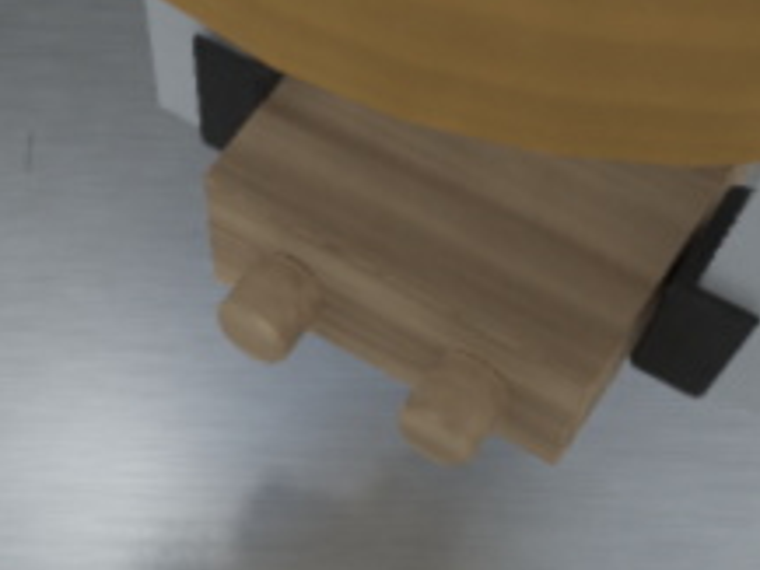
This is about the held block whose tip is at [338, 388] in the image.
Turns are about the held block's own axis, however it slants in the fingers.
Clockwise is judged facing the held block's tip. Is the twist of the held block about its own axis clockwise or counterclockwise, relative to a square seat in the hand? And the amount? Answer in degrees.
Counterclockwise, 3°
